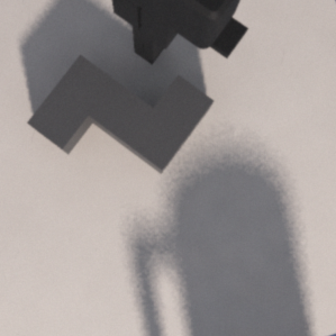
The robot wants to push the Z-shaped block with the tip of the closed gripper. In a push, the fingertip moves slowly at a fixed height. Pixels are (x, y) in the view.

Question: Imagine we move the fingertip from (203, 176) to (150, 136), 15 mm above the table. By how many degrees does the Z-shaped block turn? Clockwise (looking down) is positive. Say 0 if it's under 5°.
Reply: 0
